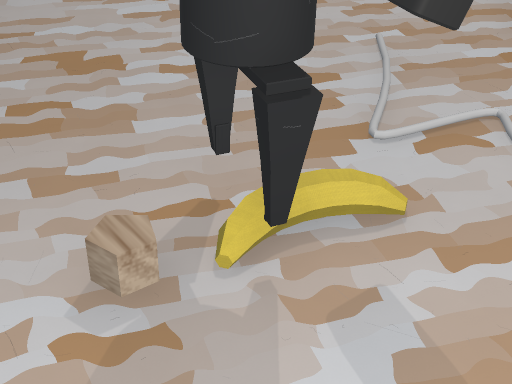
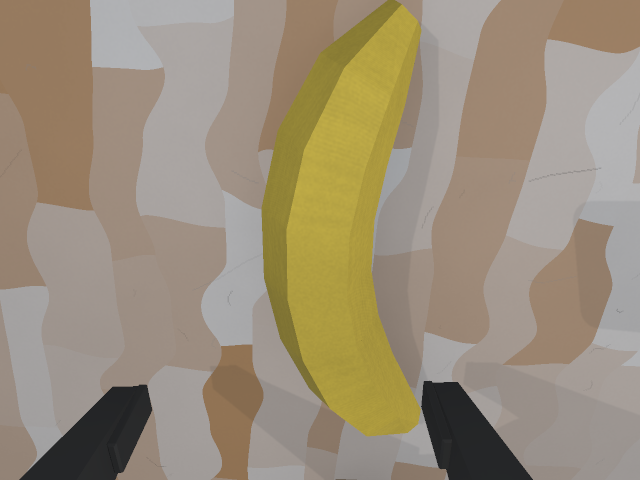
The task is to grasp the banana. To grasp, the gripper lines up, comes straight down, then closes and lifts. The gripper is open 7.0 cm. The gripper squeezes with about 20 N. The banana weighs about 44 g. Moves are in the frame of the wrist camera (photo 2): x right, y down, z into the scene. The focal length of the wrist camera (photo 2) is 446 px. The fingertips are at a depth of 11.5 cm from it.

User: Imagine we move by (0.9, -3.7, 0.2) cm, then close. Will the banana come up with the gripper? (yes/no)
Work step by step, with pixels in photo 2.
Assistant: Open fingertips: (188, 253) and (455, 249)
Their height above the table: 0.7 cm
Way in: clear.
The fingers overlap it by 1.7 cm from their tips.
Width at the pads: 2.6 cm
Once gripped, the pads press on it head-on.
Weight: about 44 g
Center of mass: (339, 270), 0.4 cm horizontally from the middle of where it's gripped
The pads can hold that.
Answer: yes
